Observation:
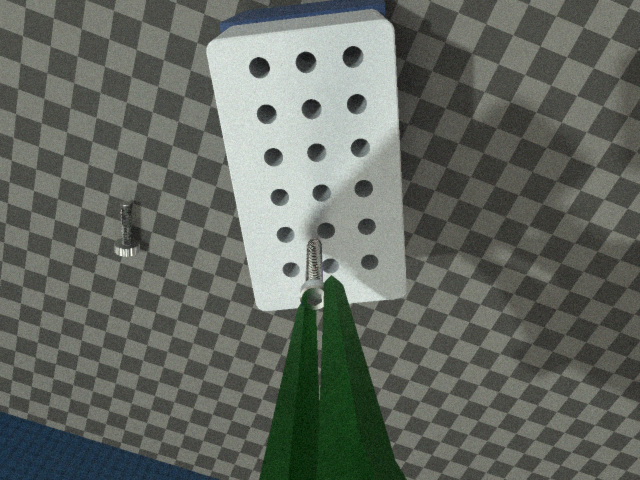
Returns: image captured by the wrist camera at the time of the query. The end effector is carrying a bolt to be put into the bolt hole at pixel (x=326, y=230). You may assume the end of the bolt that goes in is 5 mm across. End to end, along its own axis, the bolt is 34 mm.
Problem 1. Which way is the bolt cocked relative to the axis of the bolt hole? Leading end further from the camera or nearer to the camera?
further
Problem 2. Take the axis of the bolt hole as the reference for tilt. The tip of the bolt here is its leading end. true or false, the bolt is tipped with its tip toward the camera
false
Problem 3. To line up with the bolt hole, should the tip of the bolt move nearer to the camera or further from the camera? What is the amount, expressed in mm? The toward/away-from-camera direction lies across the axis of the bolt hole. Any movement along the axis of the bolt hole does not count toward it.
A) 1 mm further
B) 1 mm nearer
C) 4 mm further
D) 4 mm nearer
D
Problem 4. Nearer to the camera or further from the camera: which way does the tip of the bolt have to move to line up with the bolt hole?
nearer
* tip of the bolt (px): [314, 244]
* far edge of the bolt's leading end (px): [314, 251]
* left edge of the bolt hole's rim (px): [317, 230]
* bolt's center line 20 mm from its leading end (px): [314, 274]
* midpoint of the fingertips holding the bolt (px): [320, 293]
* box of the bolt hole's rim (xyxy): [317, 222, 335, 238]
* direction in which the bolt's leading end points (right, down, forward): [-0.01, -0.41, 0.91]
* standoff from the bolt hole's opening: 1 mm
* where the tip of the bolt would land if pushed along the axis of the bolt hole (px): [314, 242]
